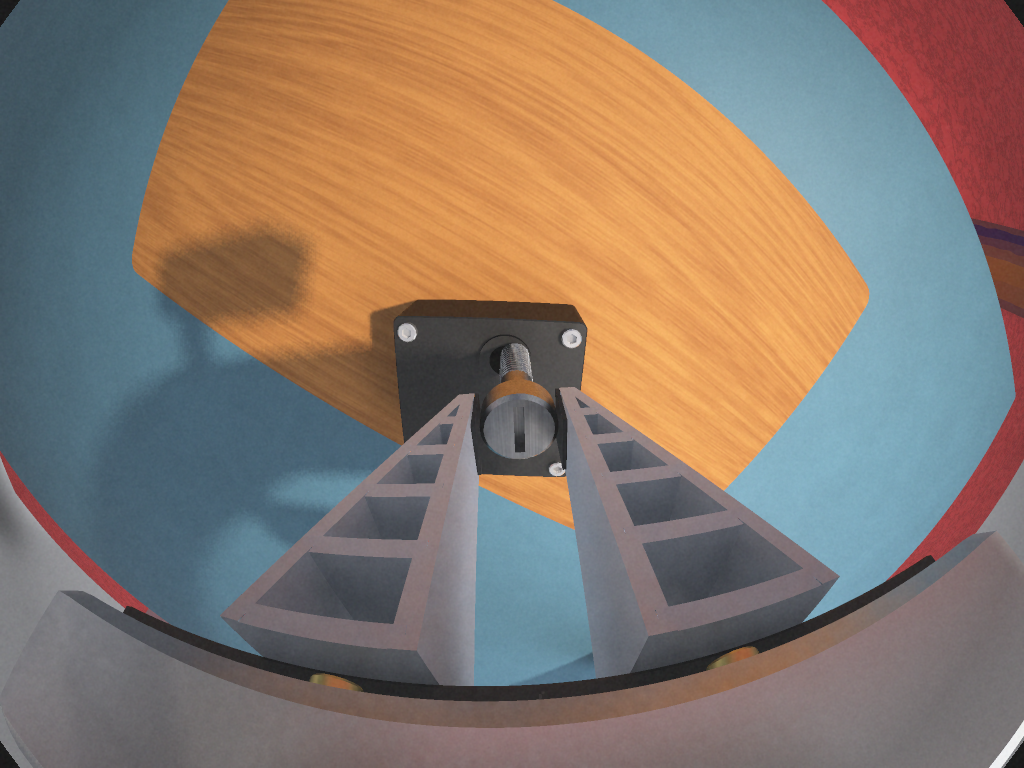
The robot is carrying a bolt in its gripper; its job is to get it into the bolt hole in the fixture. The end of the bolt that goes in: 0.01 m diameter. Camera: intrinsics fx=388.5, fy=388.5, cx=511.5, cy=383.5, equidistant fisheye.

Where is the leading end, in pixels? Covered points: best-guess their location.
(514, 355)
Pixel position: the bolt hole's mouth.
(505, 360)
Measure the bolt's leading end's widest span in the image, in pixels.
28 px
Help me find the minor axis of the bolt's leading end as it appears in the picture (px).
26 px
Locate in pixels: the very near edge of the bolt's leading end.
(515, 342)
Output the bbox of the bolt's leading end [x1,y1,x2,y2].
[500, 342, 528, 368]
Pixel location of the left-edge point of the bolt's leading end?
(500, 355)
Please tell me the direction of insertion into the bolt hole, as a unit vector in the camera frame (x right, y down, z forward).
[0.02, -0.41, 0.91]
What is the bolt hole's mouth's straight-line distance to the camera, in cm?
13.3 cm
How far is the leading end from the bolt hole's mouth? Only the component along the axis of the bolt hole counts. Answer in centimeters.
0.0 cm
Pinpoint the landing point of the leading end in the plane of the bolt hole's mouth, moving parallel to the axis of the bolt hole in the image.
(514, 355)
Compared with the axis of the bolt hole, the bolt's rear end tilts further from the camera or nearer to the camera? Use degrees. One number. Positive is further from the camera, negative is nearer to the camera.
+3
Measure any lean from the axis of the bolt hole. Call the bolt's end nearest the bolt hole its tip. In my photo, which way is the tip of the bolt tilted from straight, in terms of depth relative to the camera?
Toward the camera
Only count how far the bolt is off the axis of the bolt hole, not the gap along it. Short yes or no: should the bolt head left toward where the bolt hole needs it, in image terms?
Yes
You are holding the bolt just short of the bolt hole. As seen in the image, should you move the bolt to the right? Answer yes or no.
No
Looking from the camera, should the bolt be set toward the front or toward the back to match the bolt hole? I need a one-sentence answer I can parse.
It should be set toward the back.
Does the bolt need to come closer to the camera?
No.
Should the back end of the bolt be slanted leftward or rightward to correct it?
It should be slanted leftward.
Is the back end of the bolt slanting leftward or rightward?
It slants rightward.
